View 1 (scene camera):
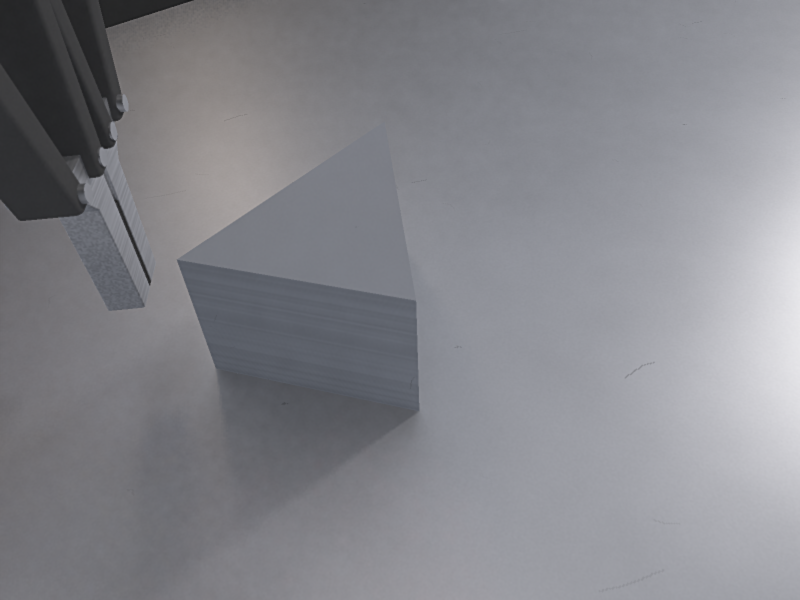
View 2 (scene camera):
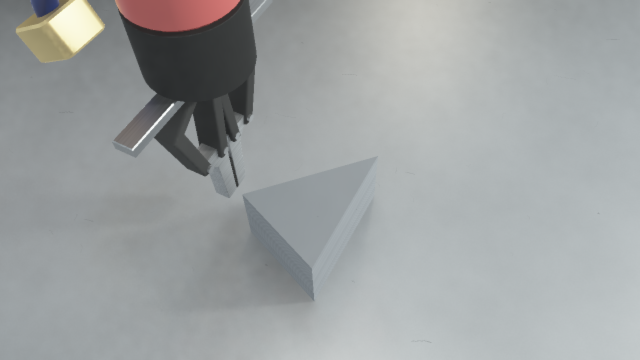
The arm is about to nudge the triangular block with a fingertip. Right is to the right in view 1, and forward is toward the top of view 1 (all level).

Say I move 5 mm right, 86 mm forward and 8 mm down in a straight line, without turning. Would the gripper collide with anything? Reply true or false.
false
